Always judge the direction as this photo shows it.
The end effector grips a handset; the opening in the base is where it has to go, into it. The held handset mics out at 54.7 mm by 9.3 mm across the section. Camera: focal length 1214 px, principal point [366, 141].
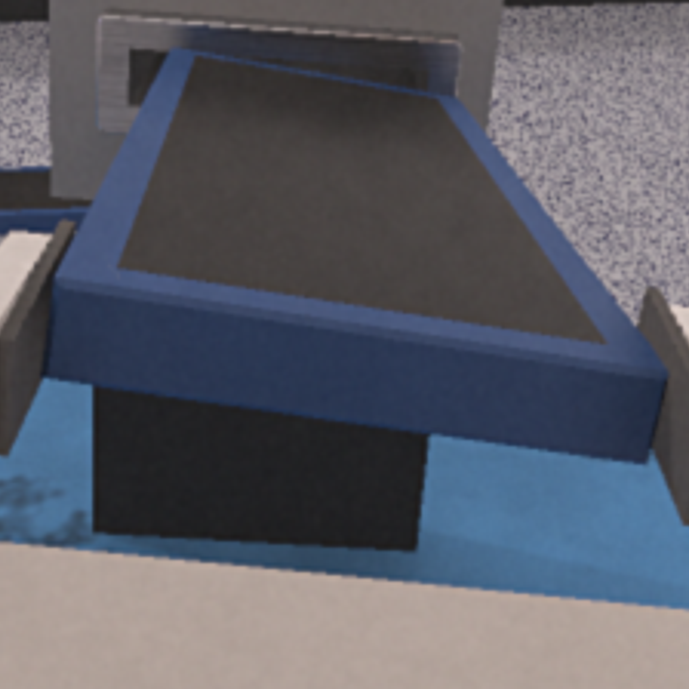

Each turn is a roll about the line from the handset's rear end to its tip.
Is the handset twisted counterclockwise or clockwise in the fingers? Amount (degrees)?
Clockwise, 4°
